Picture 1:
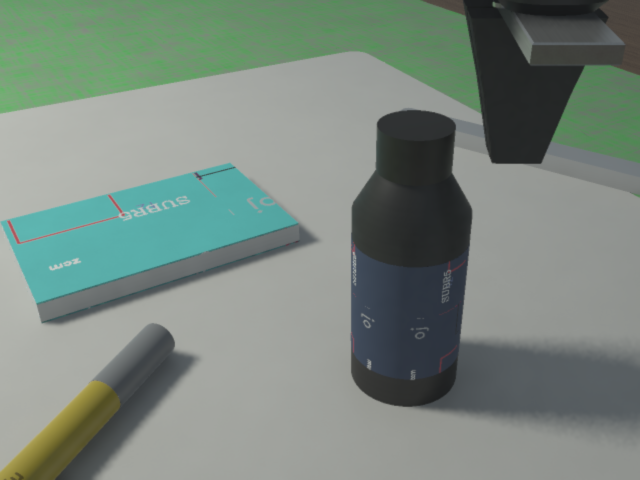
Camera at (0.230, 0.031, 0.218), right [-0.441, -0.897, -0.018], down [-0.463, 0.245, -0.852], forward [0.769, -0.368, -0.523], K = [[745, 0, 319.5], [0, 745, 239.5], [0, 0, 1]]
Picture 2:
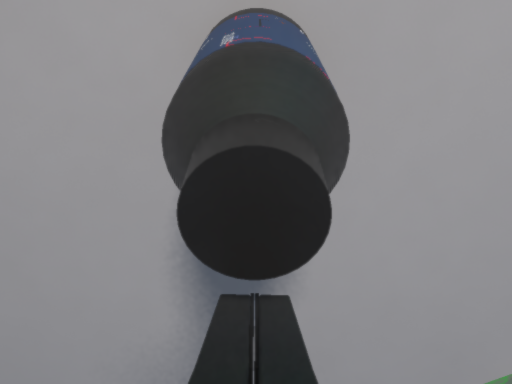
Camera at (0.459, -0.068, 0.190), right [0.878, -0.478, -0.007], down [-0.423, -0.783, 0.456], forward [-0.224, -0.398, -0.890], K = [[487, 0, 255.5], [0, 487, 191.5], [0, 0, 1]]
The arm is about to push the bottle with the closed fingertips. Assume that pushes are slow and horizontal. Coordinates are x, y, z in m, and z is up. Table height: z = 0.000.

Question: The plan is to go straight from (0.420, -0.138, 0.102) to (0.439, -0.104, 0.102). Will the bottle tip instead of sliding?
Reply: Yes

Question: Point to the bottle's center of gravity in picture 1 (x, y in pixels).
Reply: (408, 275)
